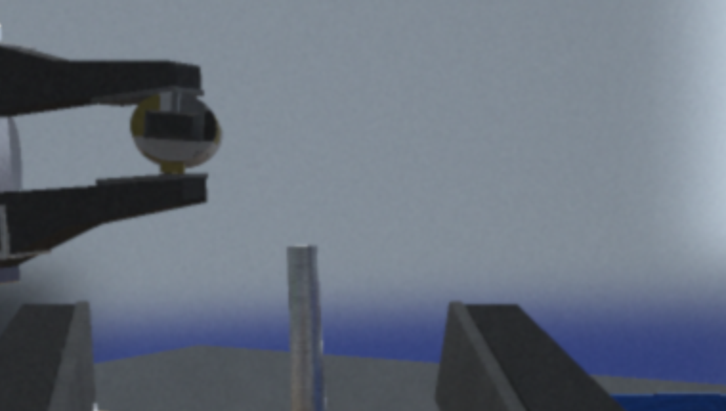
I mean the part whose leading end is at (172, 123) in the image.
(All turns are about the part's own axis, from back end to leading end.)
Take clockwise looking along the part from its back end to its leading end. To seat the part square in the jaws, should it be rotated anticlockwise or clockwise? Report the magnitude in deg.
7 degrees clockwise

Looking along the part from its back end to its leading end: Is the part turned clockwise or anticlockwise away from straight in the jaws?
Anticlockwise

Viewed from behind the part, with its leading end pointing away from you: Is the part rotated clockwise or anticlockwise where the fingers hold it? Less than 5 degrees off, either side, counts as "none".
Anticlockwise

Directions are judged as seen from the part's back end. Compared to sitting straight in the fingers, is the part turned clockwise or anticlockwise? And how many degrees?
7 degrees anticlockwise
